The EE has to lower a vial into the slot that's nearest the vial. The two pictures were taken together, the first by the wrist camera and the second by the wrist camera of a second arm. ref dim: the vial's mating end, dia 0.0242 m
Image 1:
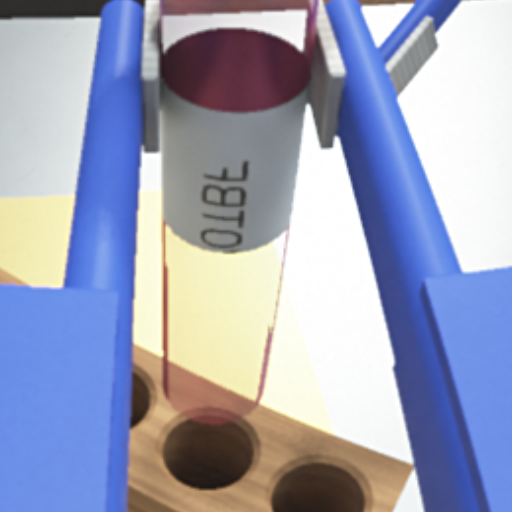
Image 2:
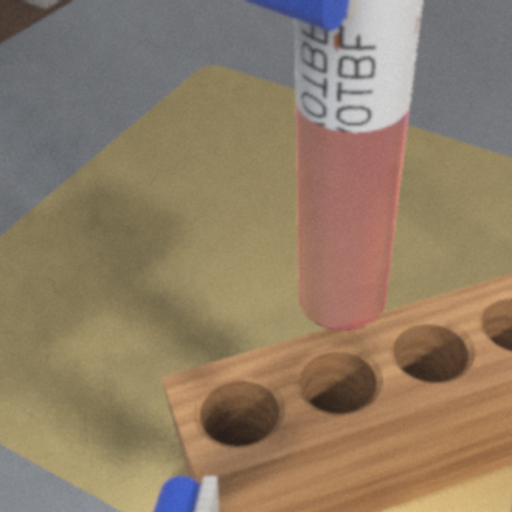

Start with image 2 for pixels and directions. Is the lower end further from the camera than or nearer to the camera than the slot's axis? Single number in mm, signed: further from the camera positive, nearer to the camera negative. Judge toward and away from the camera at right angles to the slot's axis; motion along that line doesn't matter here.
-0.1

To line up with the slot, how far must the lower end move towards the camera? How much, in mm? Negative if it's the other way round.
-0.1
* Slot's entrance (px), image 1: [208, 449]
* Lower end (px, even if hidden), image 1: [213, 383]
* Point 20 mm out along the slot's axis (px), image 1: [211, 415]
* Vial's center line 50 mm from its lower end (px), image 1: [224, 249]
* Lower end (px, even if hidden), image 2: [341, 299]
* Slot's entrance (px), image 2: [338, 378]
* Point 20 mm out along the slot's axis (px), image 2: [340, 337]
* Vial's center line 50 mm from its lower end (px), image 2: [350, 147]
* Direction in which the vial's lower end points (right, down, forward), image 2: [0.00, 0.60, 0.80]
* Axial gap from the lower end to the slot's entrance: 36.2 mm
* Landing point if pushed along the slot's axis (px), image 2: [338, 378]
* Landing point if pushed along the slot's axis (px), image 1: [208, 449]
